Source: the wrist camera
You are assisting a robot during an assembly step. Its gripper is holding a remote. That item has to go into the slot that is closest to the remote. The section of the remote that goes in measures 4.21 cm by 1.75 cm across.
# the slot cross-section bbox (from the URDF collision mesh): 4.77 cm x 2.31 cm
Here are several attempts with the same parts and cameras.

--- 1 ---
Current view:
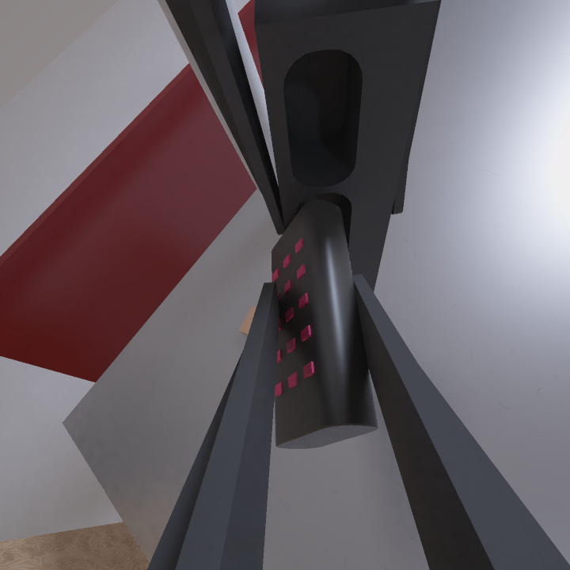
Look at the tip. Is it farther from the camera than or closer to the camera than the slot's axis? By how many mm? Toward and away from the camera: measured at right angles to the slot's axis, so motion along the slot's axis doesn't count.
Closer, 5.0 mm
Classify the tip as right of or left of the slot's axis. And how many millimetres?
Left, 8.8 mm
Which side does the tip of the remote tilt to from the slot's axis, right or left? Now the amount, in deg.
0°
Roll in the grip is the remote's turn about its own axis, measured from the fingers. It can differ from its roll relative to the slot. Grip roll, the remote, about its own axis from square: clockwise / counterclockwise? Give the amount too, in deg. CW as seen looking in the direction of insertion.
Clockwise, 32°
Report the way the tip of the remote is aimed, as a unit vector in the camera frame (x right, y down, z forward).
[-0.04, -0.84, 0.54]

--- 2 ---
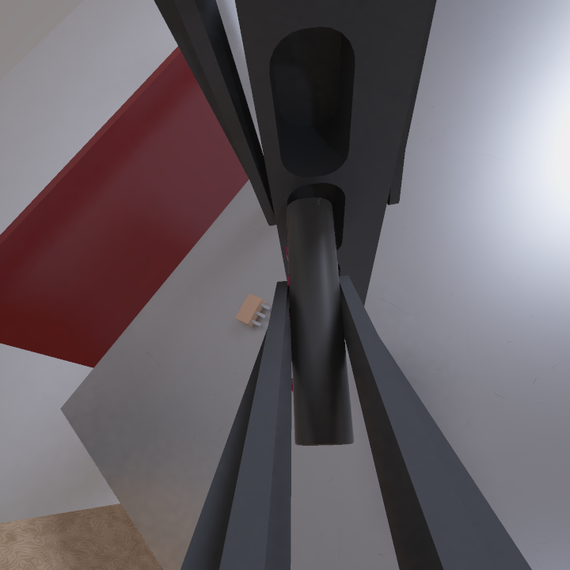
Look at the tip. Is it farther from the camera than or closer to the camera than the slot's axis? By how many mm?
Closer, 2.8 mm
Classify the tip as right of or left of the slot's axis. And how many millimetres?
Left, 2.9 mm
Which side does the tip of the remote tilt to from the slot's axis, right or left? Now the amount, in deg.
Right, 1°
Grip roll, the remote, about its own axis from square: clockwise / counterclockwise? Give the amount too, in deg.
0°
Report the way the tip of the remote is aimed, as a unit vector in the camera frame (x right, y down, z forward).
[-0.03, -0.93, 0.37]

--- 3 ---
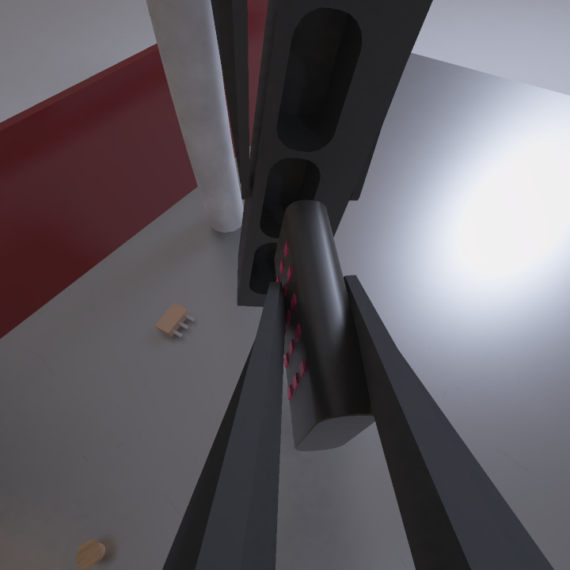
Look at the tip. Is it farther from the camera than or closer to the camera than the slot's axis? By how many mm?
Farther, 2.2 mm
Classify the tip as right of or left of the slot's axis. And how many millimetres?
Right, 3.0 mm
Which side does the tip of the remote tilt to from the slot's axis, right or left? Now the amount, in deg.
Left, 2°
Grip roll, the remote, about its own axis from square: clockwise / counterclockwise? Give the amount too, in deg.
Clockwise, 16°
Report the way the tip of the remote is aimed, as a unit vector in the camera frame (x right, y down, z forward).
[-0.10, -0.81, 0.58]

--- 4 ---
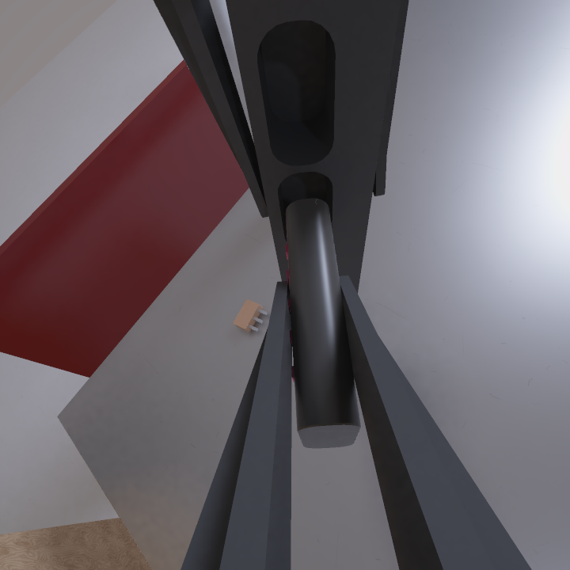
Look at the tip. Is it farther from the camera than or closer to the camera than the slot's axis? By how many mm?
0.0 mm
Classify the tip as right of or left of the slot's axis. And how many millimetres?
0.0 mm
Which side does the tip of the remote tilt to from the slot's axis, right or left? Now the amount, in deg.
0°
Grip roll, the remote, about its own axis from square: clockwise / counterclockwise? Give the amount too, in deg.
0°
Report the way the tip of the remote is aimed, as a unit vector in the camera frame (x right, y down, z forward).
[-0.04, -0.84, 0.54]

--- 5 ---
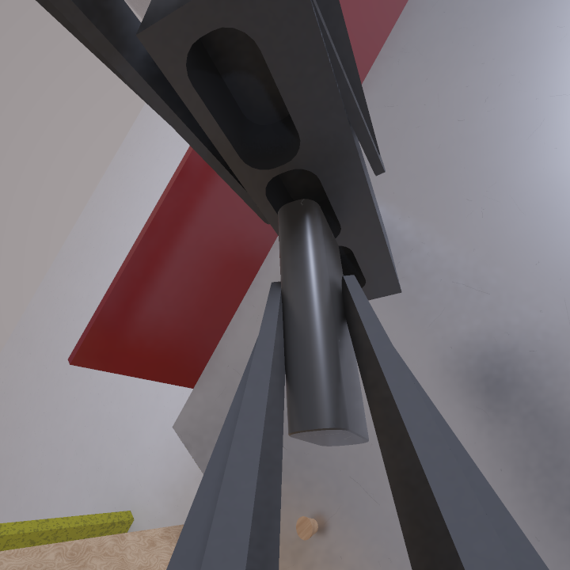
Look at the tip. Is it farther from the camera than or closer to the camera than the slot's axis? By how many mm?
Farther, 3.5 mm
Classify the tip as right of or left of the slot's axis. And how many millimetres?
Right, 1.2 mm
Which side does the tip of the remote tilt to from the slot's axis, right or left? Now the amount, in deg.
0°
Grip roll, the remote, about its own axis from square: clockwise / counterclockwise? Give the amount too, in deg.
Counterclockwise, 17°
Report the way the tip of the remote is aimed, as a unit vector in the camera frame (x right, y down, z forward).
[-0.05, -0.86, 0.51]

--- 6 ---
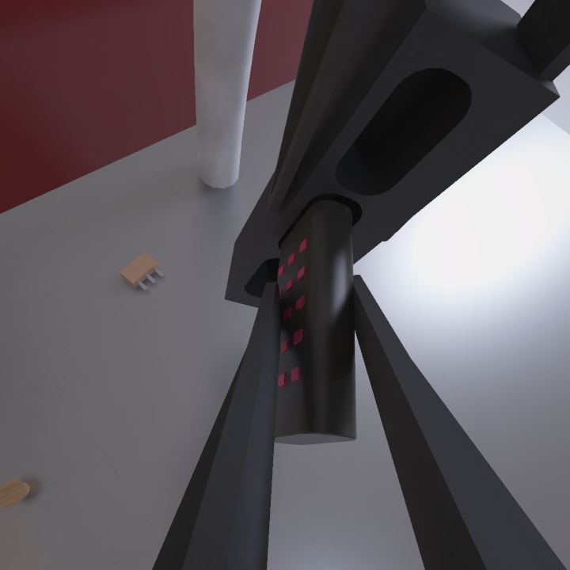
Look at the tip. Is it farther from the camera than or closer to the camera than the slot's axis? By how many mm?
Closer, 0.7 mm
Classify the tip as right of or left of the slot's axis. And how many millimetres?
Left, 1.3 mm
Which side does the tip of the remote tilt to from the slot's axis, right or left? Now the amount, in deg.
0°
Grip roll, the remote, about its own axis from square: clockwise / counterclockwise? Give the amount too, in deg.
Clockwise, 30°
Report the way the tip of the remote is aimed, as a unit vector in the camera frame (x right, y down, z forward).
[0.08, -0.87, 0.48]

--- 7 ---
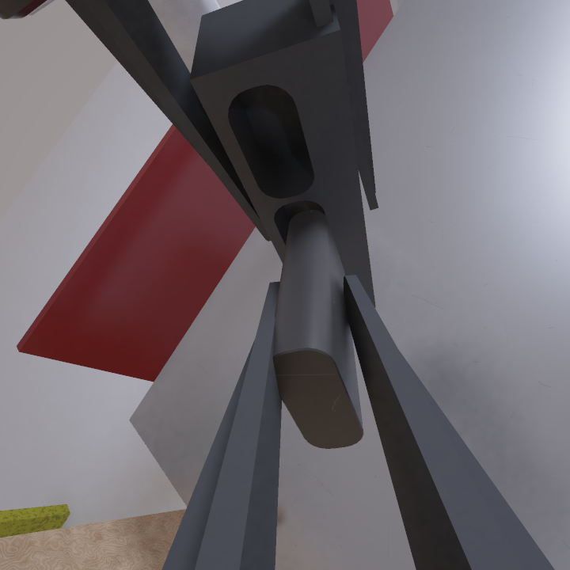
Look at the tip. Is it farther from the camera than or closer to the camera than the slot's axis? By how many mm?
Closer, 3.0 mm
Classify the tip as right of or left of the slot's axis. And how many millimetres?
Right, 4.8 mm
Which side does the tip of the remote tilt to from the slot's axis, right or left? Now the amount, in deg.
Right, 4°
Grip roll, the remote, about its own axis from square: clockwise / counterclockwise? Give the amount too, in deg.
Counterclockwise, 14°
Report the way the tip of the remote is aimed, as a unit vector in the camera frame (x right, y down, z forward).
[0.08, -0.57, 0.82]

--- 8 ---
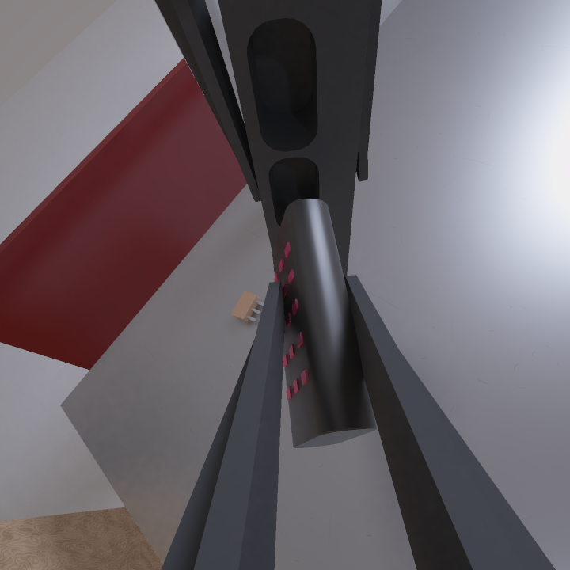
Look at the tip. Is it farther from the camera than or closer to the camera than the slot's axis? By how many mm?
Closer, 6.7 mm
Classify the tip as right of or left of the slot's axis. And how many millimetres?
Left, 0.2 mm
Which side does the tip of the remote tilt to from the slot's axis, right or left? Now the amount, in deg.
Left, 4°
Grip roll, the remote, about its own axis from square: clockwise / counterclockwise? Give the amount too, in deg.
Clockwise, 18°
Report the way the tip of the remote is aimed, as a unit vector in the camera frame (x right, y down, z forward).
[-0.11, -0.86, 0.49]
